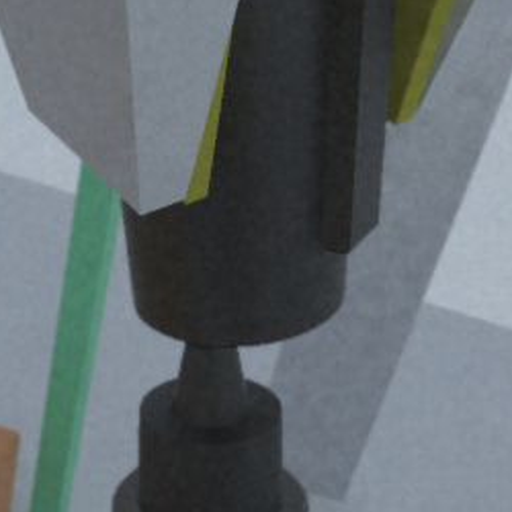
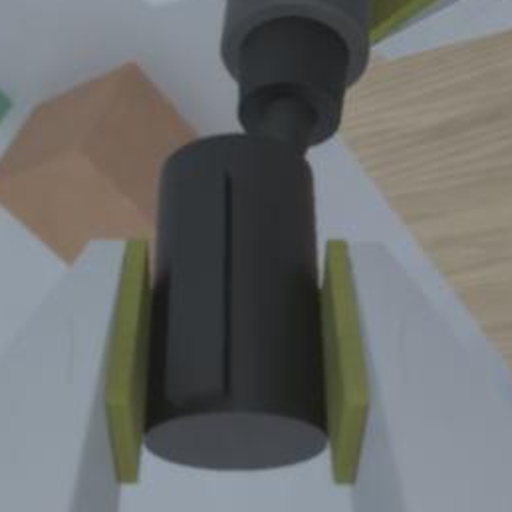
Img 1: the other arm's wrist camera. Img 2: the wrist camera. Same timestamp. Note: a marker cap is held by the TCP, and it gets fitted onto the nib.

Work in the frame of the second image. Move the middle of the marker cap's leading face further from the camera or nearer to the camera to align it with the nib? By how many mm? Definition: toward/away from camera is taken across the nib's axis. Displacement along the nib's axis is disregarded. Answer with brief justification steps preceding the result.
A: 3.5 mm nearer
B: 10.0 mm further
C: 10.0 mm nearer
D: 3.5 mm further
The second image: leading end at [236, 180], nib at [285, 160]
The first image: leading end at [238, 295], nib at [210, 338]
Let g be the gap along the axis, d the offset away from the second image's camera, and s the offset to the right in the second image
s ≈ -6.2 mm
In the second image it looks 3.1 mm out along the axis: 0.8 g + 0.59 d + 0.02 s = 3.1
In the first image it looks 2.7 mm across the axis (right is positive): -0.62 d - 0.79 s = 2.7
Solving: g = 1.4 mm, d = 3.5 mm
Final answer: A
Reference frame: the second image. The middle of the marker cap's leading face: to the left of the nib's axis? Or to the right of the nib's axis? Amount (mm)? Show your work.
Leading end at [236, 180], nib at [285, 160]
Gap along the axis ≈ 1.4 mm
Pushed straight on, it lands at [237, 172]
Its miss has a component of 46.8 px to the left
Scale that way ≈ 7.6 px/mm
Offset = 46.8 / 7.6 = 6.2 mm
Final answer: left, 6.2 mm
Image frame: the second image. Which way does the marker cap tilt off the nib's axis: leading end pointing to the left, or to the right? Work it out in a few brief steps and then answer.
Leading end at [236, 180]
30 mm back along its center line: [236, 394]
If it were straight, that would be at [211, 395]
The difference has a component of 24.0 px to the right
At about 8.71 px/mm, that's 24.0 / 8.71 = 2.8 mm
Its rear end leans asin(2.8 / 30) = 5° that way, so its leading end points to the left
Final answer: left
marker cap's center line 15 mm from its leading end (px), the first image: [232, 129]
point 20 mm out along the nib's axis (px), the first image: [212, 94]
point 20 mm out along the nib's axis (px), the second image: [274, 298]
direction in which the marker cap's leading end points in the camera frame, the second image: [0.00, -0.86, 0.50]
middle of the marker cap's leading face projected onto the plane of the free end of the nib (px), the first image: [238, 309]
